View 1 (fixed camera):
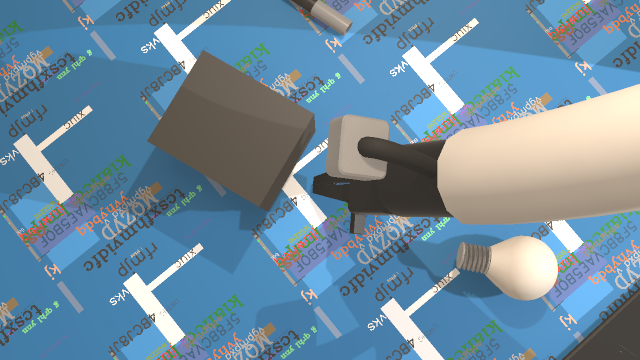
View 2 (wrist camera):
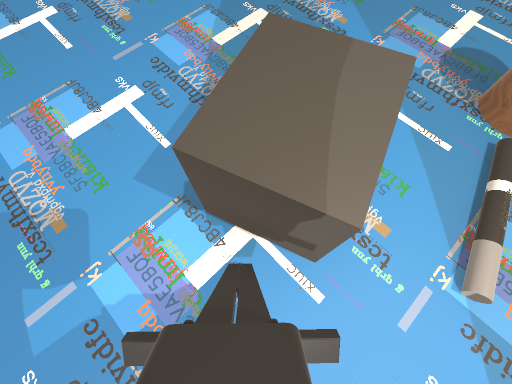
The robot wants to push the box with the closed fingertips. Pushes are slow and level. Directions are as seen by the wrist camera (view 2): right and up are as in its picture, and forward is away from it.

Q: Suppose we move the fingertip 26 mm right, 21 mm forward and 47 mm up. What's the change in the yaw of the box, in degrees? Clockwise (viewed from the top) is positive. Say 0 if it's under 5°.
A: 0
